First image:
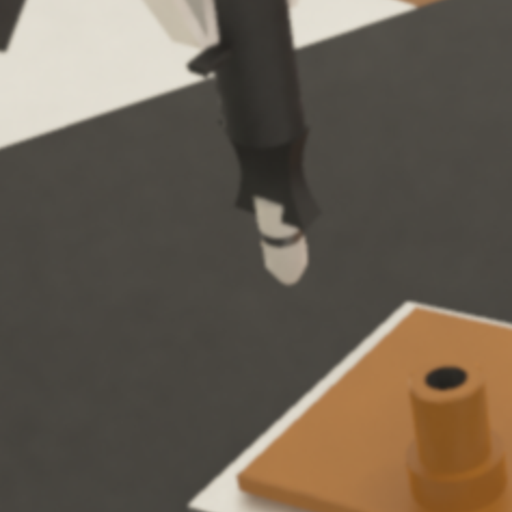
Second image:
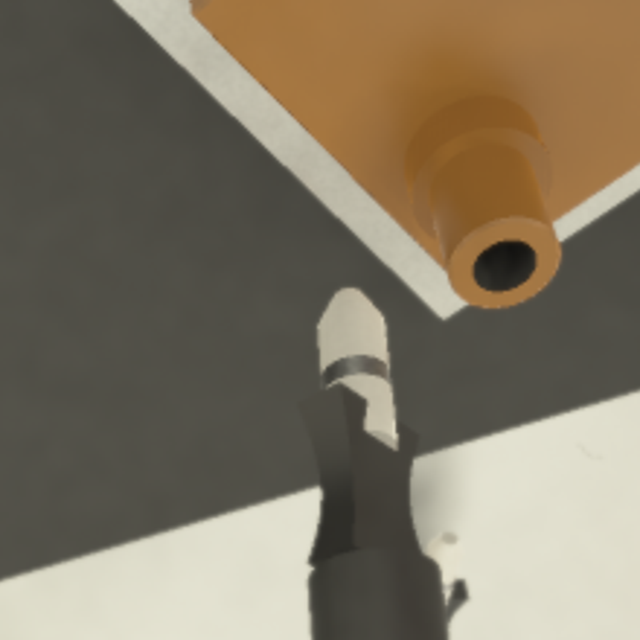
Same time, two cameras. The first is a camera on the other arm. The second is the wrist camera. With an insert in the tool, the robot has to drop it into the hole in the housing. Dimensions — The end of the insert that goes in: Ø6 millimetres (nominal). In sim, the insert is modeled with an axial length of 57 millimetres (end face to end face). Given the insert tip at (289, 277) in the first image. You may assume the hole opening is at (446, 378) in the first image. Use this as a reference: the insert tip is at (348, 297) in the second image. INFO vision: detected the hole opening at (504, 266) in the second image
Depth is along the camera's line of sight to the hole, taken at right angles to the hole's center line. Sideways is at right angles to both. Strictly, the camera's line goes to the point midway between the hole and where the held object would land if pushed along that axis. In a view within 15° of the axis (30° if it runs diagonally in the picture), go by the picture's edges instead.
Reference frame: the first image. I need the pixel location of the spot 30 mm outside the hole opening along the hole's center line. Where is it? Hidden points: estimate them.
(425, 207)
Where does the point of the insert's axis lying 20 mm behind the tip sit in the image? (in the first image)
(272, 173)
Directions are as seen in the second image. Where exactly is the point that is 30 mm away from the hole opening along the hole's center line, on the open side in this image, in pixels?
(565, 467)
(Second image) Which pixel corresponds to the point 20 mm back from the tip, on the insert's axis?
(365, 486)
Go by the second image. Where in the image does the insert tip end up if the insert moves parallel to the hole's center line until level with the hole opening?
(330, 187)
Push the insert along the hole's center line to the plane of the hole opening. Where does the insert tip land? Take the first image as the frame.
(307, 374)
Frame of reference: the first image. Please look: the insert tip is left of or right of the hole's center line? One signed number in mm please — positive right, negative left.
-21.0
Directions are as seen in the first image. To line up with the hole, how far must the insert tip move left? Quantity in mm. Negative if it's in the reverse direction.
-21.0
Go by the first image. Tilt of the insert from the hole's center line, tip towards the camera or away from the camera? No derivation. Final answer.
away
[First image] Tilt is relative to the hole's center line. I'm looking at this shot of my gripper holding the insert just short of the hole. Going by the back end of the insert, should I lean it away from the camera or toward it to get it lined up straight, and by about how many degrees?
Away from the camera, 13°
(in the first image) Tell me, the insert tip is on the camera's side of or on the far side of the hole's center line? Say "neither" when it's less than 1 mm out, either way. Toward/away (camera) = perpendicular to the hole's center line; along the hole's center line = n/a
far side
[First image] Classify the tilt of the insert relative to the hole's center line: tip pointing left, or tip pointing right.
left
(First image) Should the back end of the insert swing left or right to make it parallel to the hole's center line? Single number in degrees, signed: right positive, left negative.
-2
